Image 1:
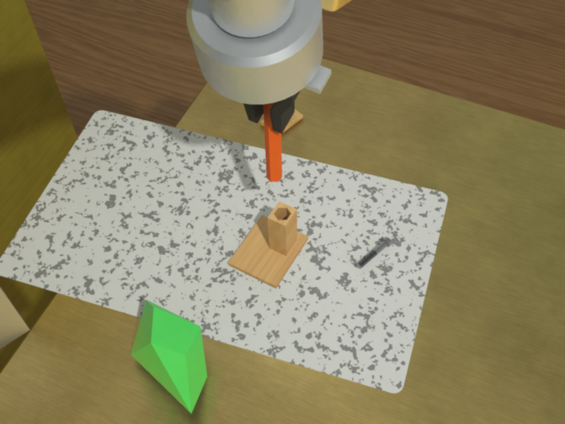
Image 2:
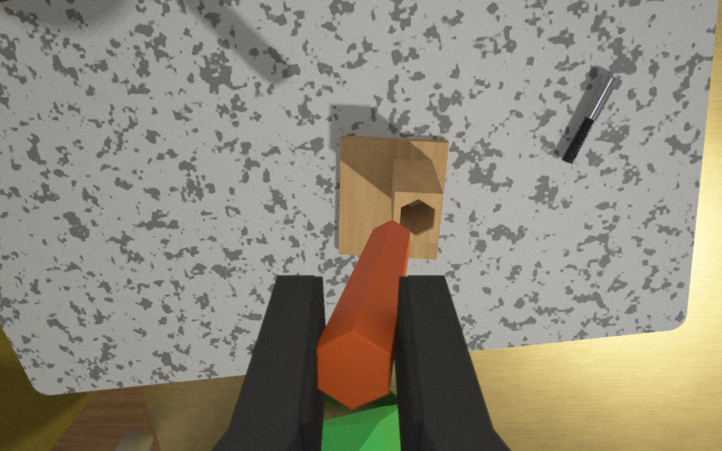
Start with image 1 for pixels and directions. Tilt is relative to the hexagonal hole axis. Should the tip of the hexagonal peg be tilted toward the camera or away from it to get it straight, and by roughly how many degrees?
Away from the camera, 11°

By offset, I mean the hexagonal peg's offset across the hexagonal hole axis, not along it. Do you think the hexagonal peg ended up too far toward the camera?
No

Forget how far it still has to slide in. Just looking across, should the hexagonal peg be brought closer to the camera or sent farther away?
closer

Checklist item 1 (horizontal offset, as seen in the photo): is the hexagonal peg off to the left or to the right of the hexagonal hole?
Left

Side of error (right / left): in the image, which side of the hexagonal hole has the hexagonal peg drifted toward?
Left
